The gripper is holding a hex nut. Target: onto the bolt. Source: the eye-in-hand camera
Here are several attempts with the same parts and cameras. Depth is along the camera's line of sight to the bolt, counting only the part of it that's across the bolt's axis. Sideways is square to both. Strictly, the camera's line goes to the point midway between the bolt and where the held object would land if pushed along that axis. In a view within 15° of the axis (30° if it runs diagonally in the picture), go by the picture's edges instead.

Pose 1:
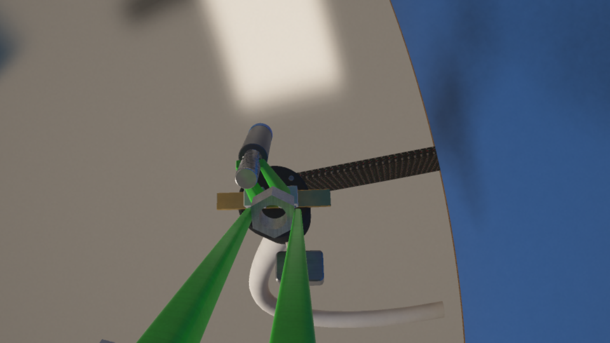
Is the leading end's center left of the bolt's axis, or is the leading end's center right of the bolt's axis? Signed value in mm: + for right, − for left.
16
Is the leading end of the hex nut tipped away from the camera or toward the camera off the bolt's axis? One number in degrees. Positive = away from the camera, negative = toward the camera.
0
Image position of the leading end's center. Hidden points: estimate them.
(274, 207)

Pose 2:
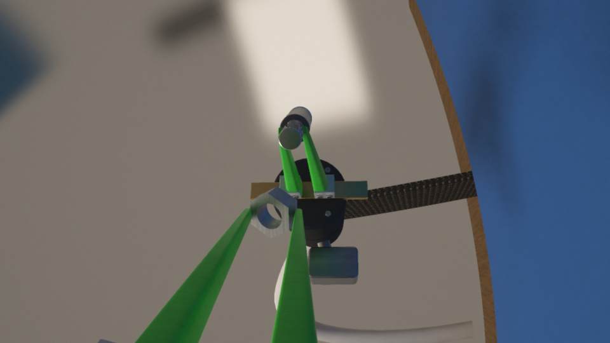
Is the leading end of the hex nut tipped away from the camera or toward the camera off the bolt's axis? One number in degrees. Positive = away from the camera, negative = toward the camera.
-7
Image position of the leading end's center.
(278, 208)

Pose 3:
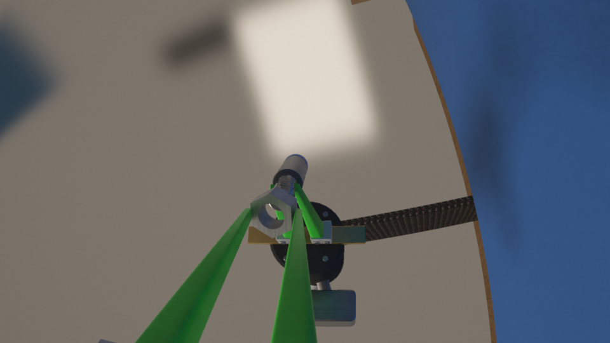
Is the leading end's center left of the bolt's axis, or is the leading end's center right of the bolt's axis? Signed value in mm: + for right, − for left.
1
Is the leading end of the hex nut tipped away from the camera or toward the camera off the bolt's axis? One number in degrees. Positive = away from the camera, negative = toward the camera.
-9
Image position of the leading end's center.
(277, 207)

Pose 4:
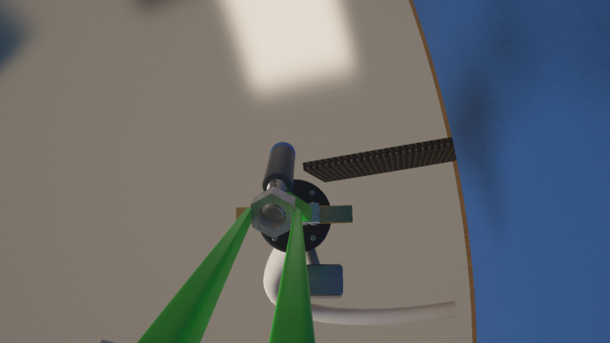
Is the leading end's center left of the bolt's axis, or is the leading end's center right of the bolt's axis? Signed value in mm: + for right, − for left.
0
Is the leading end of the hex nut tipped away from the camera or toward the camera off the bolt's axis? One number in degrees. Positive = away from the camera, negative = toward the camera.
7
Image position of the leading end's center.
(275, 207)

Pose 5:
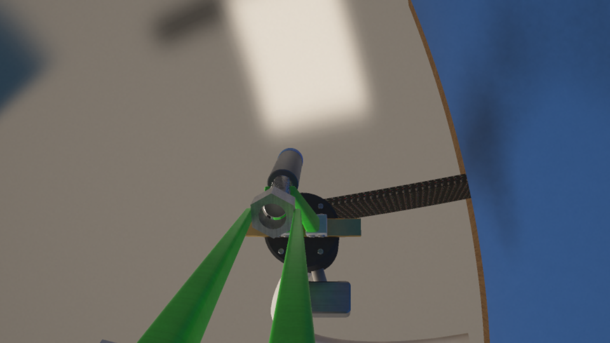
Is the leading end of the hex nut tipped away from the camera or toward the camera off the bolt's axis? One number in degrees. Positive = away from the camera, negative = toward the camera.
0
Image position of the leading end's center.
(275, 207)

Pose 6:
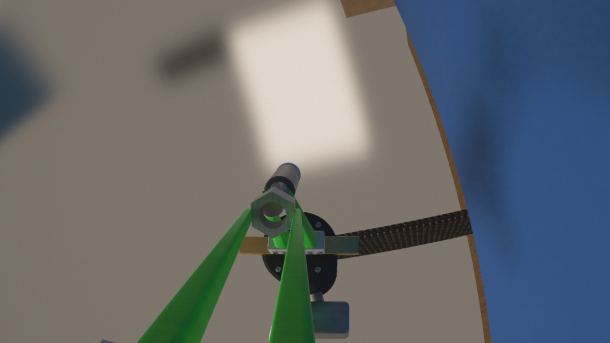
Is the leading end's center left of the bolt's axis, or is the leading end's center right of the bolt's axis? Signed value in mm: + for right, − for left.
2
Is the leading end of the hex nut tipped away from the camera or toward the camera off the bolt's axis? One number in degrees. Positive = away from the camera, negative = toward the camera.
0
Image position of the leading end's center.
(275, 209)

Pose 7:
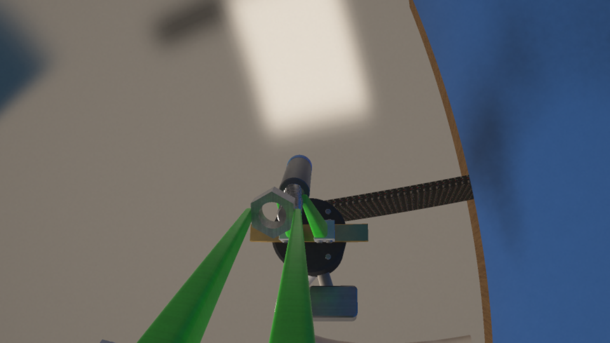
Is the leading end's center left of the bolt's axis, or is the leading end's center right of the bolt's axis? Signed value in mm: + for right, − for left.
-7
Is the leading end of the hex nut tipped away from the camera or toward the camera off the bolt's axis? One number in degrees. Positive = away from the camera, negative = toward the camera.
6
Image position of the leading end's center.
(275, 209)

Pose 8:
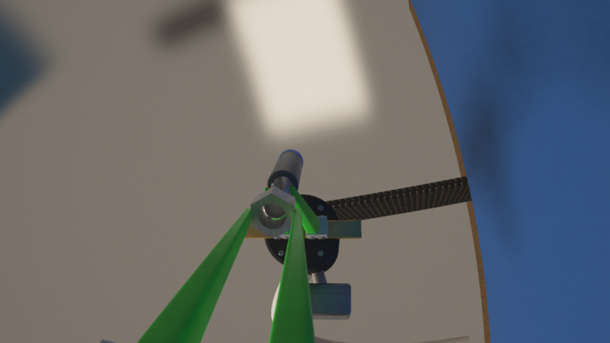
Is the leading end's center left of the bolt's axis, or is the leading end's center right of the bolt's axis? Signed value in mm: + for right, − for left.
0
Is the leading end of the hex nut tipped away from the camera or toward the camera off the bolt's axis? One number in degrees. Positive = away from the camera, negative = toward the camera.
0
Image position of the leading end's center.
(275, 207)
